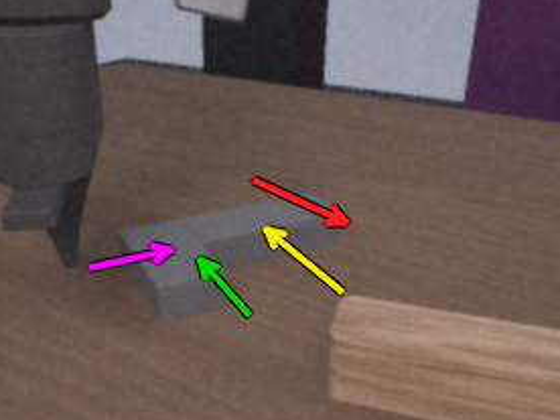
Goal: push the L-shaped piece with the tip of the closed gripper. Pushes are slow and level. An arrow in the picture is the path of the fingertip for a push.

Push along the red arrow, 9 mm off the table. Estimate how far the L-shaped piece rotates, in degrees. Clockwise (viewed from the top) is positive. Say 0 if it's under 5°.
23
